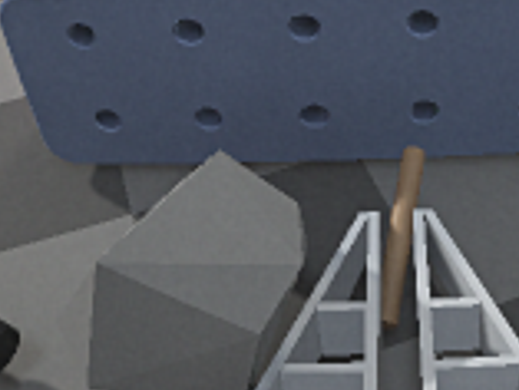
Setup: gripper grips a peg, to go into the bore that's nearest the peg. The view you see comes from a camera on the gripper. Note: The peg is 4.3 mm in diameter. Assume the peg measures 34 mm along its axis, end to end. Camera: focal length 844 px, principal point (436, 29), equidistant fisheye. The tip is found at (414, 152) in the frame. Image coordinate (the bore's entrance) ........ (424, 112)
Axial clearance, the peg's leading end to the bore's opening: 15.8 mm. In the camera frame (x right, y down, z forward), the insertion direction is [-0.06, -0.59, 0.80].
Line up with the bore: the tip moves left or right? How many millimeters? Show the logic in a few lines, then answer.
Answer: Tip at (414, 152), bore at (424, 112)
Gap along the axis ≈ 15.8 mm
Pushed straight in, it lands at (411, 97)
Its miss has a component of 11.9 px left
Scale that way ≈ 4.89 px/mm
Offset = 11.9 / 4.89 = 2.4 mm
Answer: Right, 2.4 mm
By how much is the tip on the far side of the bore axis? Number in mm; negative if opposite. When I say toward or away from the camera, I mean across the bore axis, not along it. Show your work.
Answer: Tip at (414, 152), bore at (424, 112)
Gap along the axis ≈ 15.8 mm
Pushed straight in, it lands at (411, 97)
Its miss has a component of 15.5 px toward the camera
Scale that way ≈ 3.65 px/mm
Offset = 15.5 / 3.65 = 4.2 mm
Answer: -4.2
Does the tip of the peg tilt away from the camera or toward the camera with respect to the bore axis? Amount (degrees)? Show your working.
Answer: If it were straight, the peg would be seen about 45° from end-on
It's seen about 62° from end-on
Its tail end leans 62 - 45 = 17° away from the camera, so its tip points toward the camera
Answer: Toward, 17 degrees
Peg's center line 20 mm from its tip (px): (397, 249)
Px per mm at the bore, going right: 4.8
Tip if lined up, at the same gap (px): (427, 167)
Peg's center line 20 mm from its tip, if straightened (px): (418, 234)
